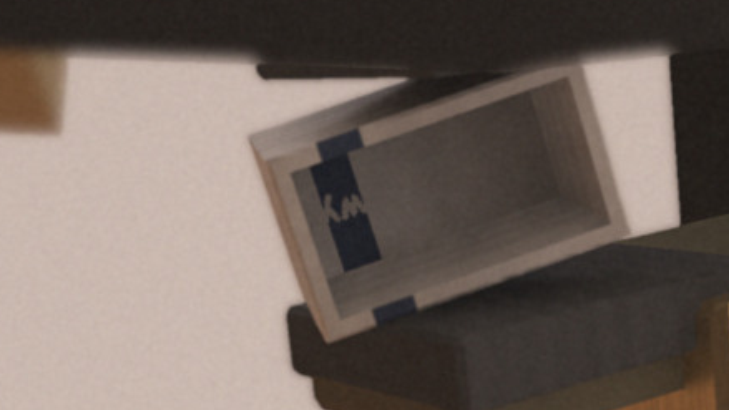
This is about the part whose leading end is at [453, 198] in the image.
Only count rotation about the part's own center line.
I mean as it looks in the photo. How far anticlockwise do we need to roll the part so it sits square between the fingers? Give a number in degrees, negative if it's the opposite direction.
-12
